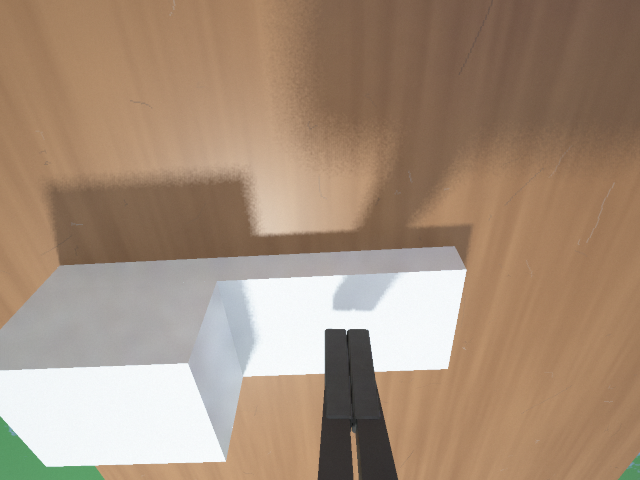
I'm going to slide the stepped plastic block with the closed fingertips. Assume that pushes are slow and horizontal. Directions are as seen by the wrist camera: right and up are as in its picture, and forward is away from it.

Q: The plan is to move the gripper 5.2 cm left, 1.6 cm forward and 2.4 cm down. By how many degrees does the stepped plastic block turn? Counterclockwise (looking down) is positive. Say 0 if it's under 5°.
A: -13
